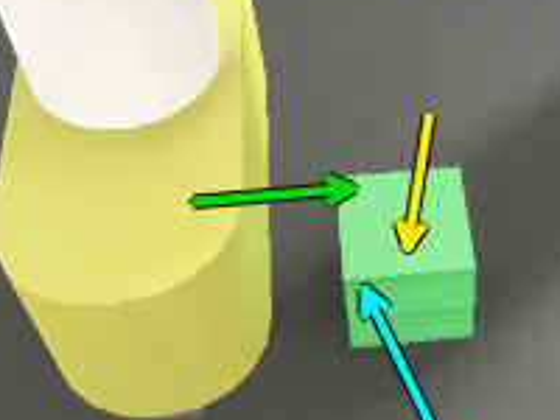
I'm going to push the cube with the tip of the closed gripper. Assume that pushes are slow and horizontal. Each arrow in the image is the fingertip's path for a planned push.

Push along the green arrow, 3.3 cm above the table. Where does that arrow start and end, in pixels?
From [195, 201] to [351, 188]

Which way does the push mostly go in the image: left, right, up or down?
right

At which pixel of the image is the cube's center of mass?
[405, 258]

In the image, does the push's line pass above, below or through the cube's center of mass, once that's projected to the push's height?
Above it

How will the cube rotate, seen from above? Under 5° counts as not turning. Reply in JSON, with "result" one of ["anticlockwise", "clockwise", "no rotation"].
{"result": "clockwise"}
